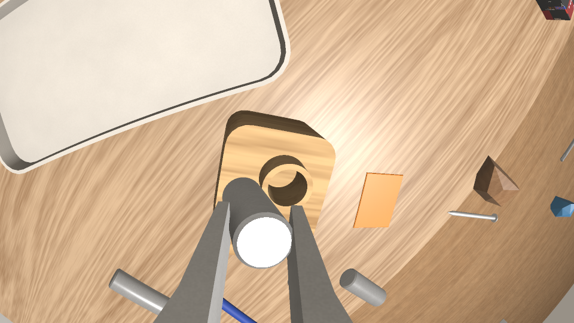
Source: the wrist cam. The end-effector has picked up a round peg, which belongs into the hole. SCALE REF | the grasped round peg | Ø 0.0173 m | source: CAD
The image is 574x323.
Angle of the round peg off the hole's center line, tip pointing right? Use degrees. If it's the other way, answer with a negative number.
-7
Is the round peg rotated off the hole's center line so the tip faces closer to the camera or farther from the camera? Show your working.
Tip at [242, 196]
30 mm back along its center line: [254, 221]
If it were straight, that would be at [247, 235]
The difference has a component of 10.8 px closer to the camera
At about 2.59 px/mm, that's 10.8 / 2.59 = 4.2 mm
Its rear end leans asin(4.2 / 30) = 8° that way, so its tip points farther from the camera
Final answer: Farther
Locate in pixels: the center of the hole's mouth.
[287, 188]
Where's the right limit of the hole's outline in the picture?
[306, 182]
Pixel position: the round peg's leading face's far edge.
[247, 212]
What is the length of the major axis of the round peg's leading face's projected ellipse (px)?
35 px
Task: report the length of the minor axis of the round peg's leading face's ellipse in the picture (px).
34 px
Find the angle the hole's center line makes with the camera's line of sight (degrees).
26 deg
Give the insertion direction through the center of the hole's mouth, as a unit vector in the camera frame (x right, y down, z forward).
[-0.18, -0.32, 0.93]
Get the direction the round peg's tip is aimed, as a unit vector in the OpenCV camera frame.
[-0.26, -0.15, 0.95]
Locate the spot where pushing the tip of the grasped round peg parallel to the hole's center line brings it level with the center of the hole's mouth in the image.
[242, 193]
